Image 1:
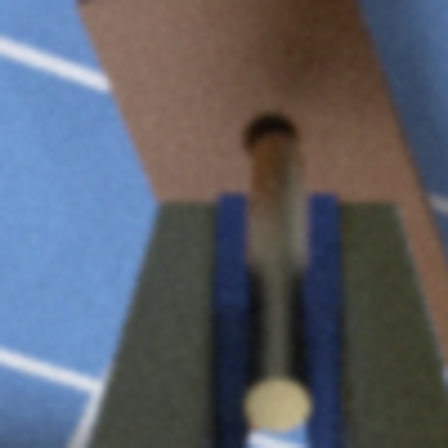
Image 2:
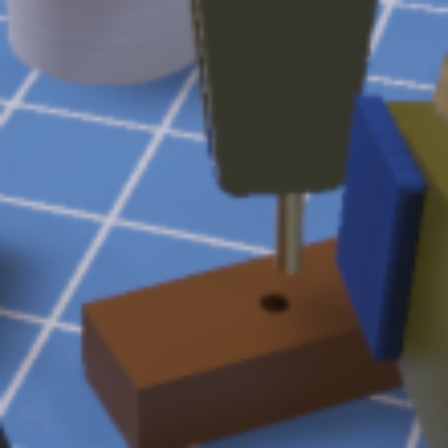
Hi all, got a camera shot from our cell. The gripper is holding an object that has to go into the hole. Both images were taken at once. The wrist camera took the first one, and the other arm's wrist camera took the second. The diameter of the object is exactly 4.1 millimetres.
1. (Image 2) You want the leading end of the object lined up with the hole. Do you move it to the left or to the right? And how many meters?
left, 0.002 m

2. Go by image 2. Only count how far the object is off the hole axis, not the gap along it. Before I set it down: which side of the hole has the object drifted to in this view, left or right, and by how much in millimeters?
Right, 2 millimeters

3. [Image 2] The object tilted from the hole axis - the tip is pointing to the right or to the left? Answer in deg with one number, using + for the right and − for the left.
1
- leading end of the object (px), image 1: [277, 156]
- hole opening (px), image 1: [271, 138]
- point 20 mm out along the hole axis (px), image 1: [288, 261]
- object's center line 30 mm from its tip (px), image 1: [277, 364]
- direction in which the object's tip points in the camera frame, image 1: [0.00, -0.44, 0.90]
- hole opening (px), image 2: [275, 302]
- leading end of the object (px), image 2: [289, 265]
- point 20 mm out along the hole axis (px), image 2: [278, 194]
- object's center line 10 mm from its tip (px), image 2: [290, 209]
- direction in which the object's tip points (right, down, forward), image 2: [0.08, 0.90, 0.44]
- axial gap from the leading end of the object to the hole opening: 0.007 m
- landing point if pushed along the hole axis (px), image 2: [287, 301]
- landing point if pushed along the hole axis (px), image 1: [272, 118]

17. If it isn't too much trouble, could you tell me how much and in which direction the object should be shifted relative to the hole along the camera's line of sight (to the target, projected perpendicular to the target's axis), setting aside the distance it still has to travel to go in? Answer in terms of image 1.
2 mm away from the camera

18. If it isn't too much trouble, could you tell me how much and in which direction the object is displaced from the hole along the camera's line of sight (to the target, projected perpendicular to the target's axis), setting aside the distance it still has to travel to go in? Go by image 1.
2 mm toward the camera
